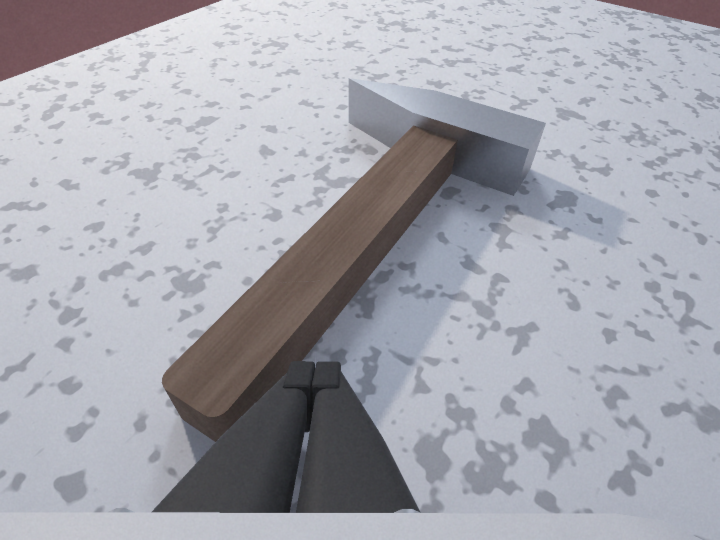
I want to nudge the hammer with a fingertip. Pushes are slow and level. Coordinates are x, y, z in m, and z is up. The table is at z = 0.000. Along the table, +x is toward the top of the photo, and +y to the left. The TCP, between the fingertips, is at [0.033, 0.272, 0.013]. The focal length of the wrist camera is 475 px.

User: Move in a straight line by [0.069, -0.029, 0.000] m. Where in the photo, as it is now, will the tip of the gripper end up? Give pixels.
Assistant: [402, 223]

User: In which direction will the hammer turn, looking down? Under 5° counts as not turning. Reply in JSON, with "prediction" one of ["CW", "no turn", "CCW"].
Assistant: {"prediction": "no turn"}
